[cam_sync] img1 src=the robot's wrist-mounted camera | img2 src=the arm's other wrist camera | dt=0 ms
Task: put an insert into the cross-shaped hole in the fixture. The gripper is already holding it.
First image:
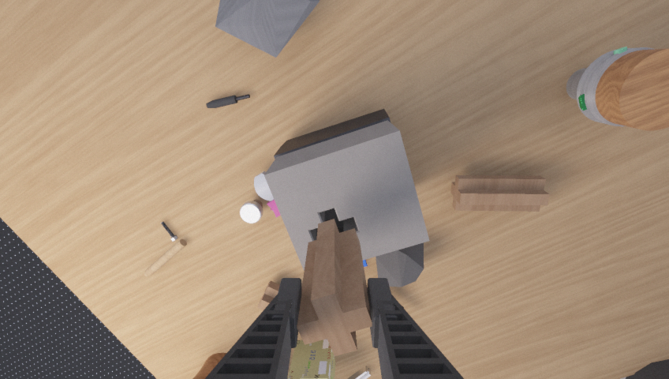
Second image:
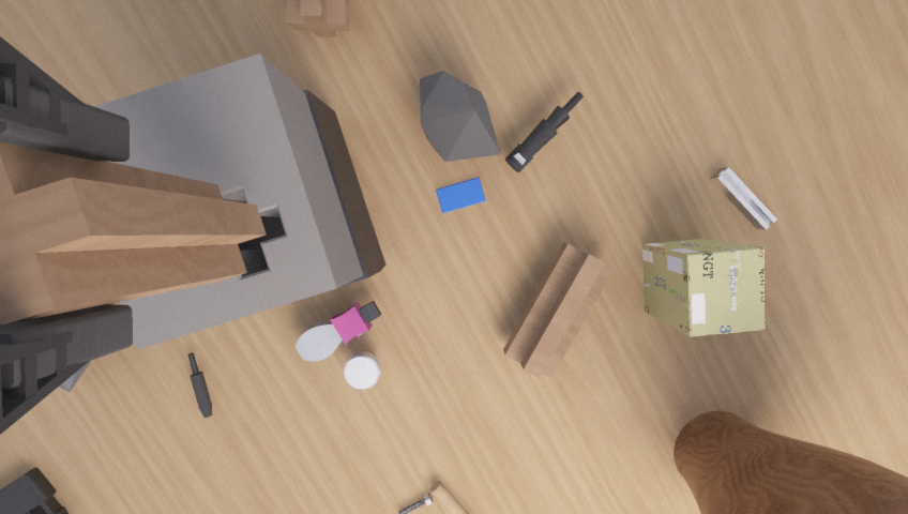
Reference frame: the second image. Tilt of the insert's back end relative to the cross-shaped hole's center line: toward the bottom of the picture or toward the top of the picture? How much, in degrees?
0.3° up
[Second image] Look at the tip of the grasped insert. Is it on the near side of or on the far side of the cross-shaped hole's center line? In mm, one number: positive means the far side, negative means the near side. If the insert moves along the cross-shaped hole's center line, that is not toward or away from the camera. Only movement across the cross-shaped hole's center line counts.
0.1
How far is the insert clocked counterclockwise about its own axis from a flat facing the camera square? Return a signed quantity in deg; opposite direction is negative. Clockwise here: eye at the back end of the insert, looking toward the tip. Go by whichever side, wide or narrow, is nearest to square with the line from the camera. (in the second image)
17.3
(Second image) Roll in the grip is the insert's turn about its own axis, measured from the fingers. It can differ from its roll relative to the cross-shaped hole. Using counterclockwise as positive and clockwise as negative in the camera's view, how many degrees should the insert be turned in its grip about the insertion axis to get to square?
-18.5°
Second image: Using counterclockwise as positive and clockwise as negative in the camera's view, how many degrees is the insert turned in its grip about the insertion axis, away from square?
+18.5°
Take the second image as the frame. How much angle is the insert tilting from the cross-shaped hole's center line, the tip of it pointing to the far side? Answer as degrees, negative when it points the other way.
0.3
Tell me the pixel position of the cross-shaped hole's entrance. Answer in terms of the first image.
[334, 231]
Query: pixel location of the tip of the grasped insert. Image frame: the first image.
[334, 242]
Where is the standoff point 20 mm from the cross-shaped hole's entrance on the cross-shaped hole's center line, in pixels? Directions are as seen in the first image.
[334, 244]
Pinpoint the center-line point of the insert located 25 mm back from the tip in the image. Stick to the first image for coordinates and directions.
[334, 262]
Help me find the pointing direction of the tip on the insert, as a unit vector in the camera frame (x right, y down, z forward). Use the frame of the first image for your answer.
[-0.01, -0.33, 0.95]
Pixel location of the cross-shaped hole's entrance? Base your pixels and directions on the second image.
[240, 233]
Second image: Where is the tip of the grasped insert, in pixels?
[217, 233]
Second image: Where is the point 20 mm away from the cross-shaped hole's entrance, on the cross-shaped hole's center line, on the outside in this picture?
[213, 233]
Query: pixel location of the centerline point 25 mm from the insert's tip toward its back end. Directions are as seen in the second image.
[174, 233]
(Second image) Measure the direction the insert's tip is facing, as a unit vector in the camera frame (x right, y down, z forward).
[0.00, -0.05, 1.00]
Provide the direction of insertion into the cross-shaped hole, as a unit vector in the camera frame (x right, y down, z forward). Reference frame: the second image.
[0.00, -0.06, 1.00]
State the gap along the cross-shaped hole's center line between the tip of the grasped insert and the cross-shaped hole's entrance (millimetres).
17.4
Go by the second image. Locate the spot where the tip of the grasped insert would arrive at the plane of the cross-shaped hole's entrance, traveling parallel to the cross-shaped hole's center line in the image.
[240, 233]
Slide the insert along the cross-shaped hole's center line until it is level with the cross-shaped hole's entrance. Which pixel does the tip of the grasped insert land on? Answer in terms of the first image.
[334, 230]
